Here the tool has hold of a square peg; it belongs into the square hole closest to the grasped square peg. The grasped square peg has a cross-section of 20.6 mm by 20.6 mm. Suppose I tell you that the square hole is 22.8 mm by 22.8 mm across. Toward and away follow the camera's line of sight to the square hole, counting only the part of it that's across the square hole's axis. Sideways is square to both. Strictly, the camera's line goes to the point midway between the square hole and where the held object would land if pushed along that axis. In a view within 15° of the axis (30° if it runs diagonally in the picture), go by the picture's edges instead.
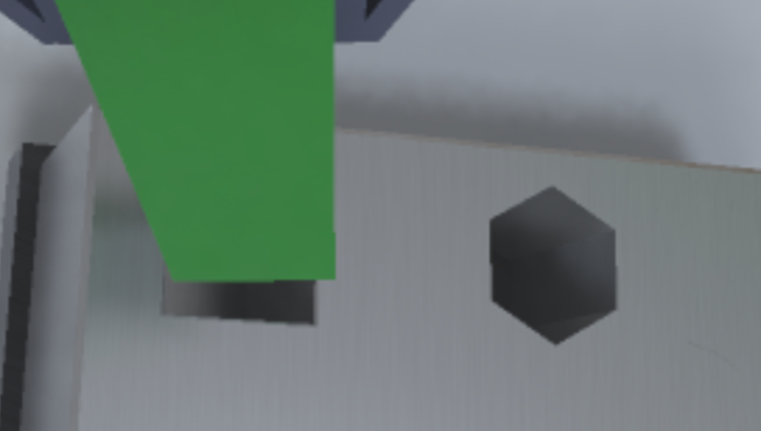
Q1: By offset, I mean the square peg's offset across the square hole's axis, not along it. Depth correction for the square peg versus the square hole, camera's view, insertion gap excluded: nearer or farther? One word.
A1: farther

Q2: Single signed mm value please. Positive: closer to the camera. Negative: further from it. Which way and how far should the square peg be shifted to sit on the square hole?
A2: -5

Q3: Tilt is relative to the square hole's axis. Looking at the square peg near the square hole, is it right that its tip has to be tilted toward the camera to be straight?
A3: Yes

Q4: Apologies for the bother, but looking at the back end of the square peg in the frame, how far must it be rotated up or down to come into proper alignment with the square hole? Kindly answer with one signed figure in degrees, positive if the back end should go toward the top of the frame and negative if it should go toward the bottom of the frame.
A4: -14°

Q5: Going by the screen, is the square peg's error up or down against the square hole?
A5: The error is up on the screen.

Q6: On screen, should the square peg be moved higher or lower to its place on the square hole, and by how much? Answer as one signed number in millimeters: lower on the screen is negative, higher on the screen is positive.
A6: -4 mm

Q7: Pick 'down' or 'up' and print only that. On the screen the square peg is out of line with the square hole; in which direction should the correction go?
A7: down
